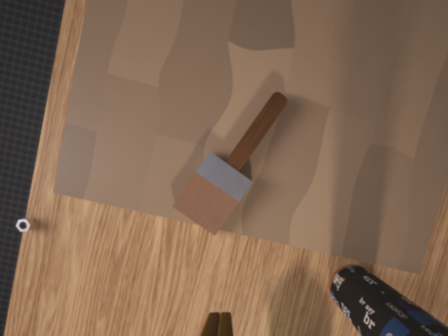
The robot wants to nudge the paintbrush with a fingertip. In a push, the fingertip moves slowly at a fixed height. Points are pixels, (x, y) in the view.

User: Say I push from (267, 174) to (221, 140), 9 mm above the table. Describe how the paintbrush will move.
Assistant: It slides, and turns counterclockwise by about 30° (seen from above).
